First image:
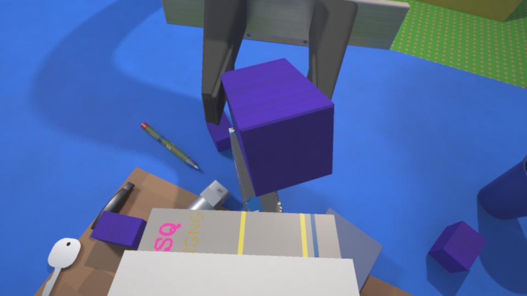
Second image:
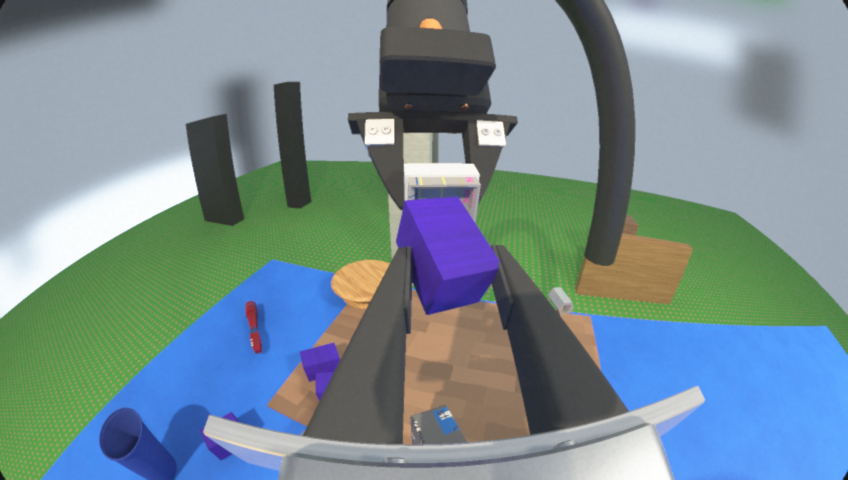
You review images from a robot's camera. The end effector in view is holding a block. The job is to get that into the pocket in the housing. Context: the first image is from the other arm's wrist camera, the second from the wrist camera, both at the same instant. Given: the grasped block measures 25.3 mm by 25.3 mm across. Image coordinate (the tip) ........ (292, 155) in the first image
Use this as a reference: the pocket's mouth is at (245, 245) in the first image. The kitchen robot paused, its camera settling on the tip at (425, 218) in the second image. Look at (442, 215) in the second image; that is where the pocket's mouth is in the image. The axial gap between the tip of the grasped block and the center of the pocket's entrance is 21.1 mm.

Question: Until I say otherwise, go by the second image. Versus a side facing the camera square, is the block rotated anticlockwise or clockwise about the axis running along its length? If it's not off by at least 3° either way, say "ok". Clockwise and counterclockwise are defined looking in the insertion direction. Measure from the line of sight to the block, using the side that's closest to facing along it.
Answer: Clockwise
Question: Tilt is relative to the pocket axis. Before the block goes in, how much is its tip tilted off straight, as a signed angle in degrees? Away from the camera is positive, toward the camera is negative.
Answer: -16°
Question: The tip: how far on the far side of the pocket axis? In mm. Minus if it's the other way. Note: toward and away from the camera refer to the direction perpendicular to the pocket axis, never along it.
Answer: -14.4
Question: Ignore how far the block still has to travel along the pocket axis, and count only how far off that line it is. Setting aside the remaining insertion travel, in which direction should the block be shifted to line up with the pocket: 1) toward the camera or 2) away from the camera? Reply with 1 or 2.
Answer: 2
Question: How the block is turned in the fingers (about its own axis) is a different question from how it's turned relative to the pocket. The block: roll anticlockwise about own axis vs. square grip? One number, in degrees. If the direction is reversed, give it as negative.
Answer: -14
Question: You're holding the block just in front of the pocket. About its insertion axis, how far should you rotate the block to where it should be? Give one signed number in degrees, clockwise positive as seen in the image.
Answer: -9°
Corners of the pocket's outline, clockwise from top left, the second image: (414, 190), (474, 190), (467, 237), (414, 239)
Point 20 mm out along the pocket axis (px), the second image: (448, 237)
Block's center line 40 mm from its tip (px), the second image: (462, 290)
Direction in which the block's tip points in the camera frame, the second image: [-0.35, -0.73, 0.59]
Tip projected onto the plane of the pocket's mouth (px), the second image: (421, 196)
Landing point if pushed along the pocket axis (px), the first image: (296, 227)
